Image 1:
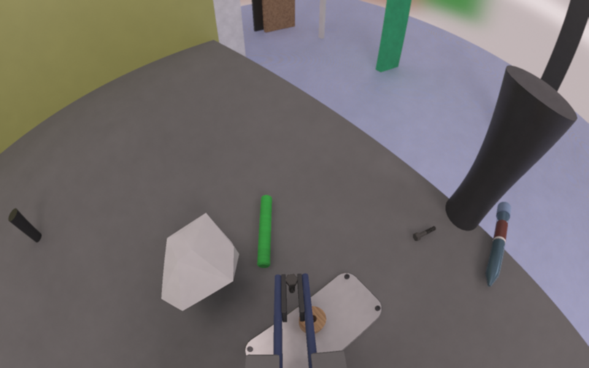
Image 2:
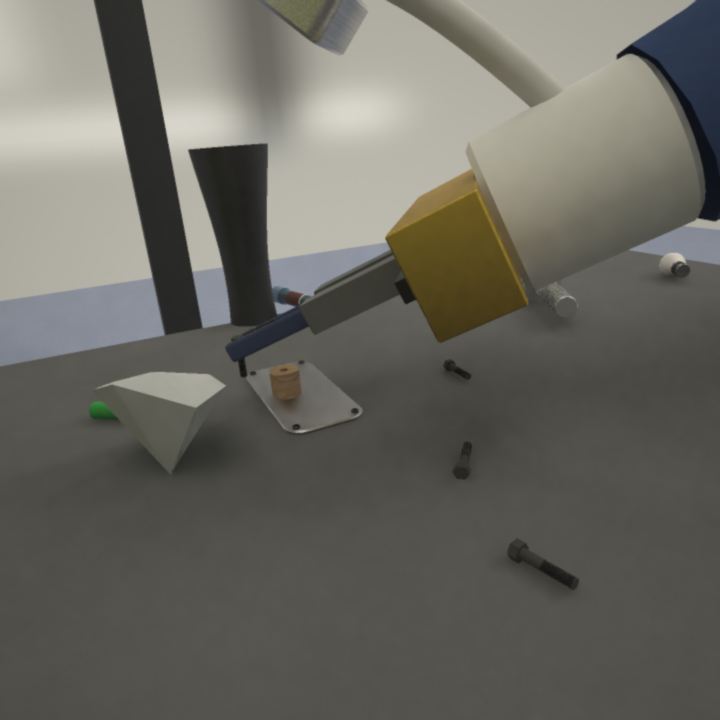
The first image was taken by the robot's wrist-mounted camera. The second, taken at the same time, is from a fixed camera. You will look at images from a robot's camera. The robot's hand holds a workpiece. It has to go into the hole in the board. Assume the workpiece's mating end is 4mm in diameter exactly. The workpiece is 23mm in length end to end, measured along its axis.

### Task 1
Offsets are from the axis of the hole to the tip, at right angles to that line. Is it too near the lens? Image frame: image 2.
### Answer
Yes
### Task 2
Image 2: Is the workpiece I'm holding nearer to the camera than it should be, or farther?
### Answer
It's nearer than it should be.
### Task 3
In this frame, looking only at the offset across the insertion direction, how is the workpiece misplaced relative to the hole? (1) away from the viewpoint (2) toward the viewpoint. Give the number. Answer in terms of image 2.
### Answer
2
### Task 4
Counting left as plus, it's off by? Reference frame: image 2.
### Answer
22.0 mm
